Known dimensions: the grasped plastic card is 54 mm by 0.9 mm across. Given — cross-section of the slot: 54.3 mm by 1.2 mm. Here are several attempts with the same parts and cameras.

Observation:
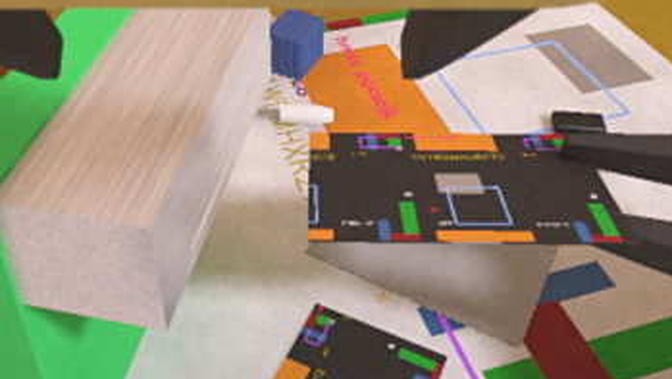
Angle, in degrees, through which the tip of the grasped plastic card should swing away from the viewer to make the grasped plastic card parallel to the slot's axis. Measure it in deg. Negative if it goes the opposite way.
8.1

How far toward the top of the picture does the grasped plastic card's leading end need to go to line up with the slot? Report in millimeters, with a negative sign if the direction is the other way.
-2.6
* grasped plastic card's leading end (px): [308, 181]

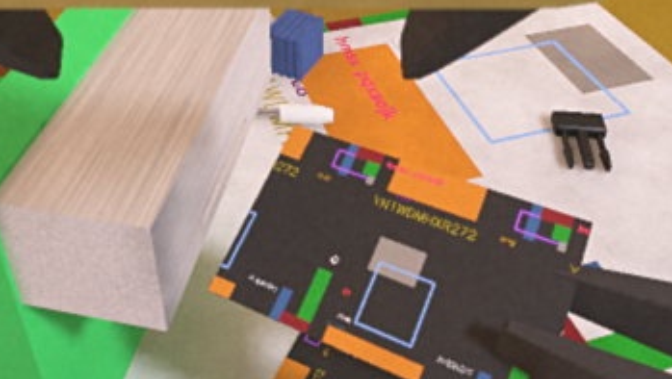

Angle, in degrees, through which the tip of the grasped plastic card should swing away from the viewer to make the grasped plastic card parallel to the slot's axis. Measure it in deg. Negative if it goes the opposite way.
-10.8

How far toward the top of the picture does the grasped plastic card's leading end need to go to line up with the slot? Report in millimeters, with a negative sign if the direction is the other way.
5.7
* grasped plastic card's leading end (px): [253, 202]
